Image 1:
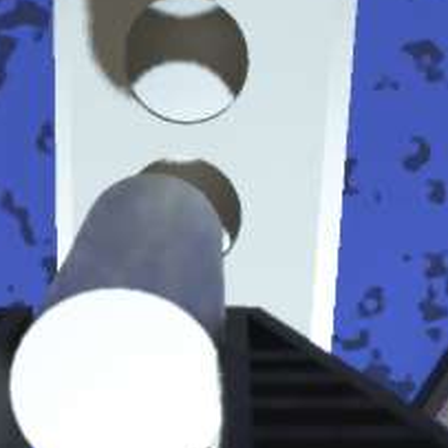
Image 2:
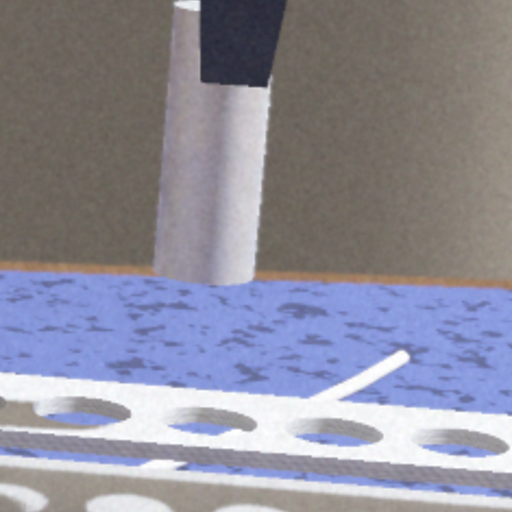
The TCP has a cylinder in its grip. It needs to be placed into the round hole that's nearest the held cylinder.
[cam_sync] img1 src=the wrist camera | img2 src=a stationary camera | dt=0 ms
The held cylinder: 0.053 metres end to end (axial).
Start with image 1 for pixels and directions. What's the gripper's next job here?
Move the cylinder 2.4 mm to the right and 3.6 mm toward the bottom of the picture. Then guide it straight in.
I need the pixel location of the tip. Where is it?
[153, 243]
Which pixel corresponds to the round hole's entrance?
[181, 215]
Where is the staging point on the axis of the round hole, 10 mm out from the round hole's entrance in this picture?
[178, 230]
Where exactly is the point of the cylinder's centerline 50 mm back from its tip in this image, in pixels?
[121, 379]
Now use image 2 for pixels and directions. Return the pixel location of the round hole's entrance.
[207, 421]
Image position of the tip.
[203, 273]
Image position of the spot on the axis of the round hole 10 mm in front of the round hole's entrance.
[211, 373]
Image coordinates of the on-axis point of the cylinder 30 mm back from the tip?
[215, 124]
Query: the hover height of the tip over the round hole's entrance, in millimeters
31.1 mm
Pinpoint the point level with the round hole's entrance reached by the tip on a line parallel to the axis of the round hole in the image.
[190, 423]
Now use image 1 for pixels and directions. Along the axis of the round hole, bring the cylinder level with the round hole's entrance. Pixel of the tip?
[166, 195]
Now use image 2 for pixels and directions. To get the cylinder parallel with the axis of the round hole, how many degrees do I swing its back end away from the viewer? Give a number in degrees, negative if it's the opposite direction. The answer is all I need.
-1
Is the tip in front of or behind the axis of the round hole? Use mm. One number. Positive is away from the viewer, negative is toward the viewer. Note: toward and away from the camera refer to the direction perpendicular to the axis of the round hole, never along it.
-2.6
